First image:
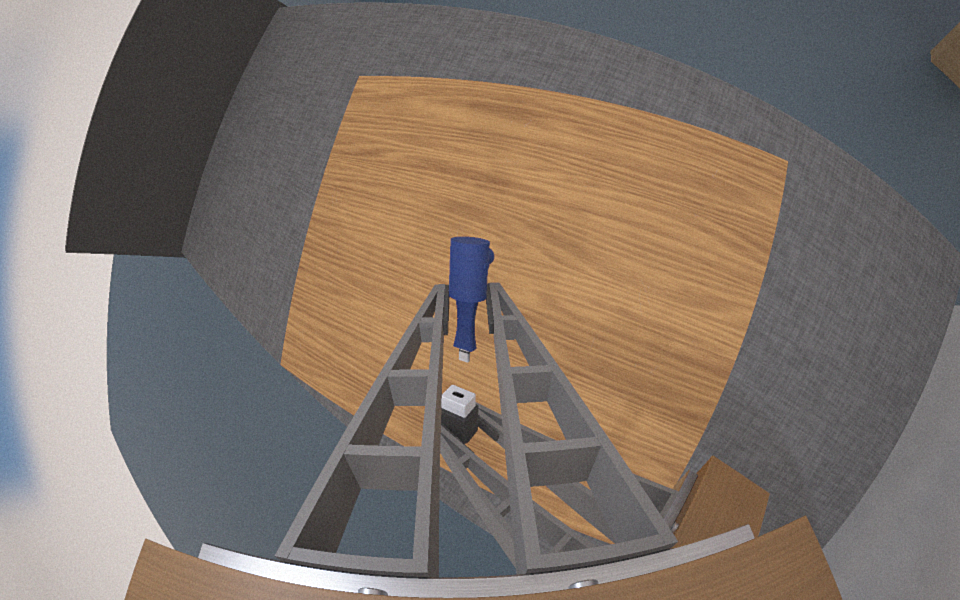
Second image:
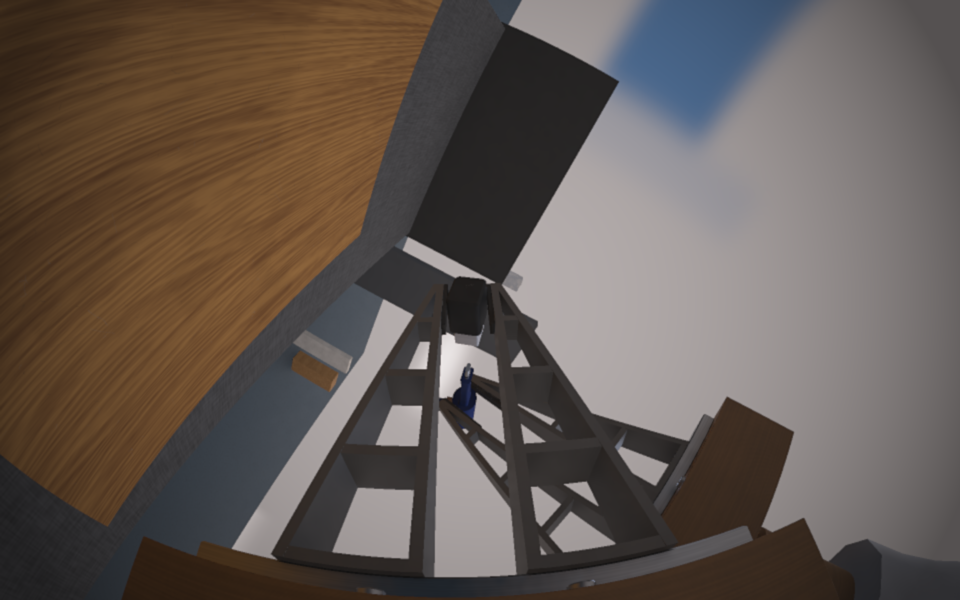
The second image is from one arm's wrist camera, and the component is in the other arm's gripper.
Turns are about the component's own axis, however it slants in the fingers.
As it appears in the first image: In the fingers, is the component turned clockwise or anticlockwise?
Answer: Clockwise
